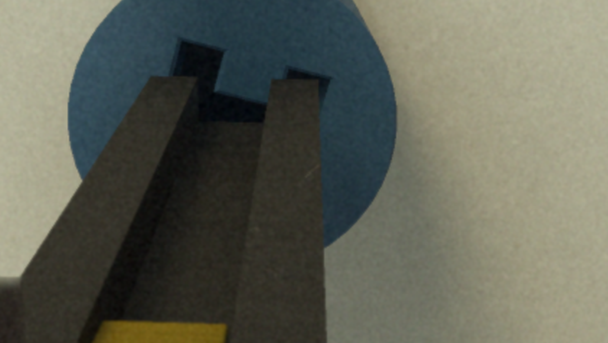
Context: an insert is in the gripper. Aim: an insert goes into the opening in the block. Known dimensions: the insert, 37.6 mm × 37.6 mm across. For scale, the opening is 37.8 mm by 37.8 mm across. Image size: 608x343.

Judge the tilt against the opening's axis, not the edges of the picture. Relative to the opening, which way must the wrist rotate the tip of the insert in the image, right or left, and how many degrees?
Left, 3 degrees
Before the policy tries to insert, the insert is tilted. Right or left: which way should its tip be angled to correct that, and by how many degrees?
Left, 3 degrees
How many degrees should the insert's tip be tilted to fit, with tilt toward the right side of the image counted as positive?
-3°
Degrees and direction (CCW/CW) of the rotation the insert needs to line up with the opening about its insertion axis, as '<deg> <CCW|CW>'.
14 CW
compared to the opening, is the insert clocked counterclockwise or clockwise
counterclockwise
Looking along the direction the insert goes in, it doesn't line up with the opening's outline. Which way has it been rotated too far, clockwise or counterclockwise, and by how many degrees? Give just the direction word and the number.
counterclockwise 14
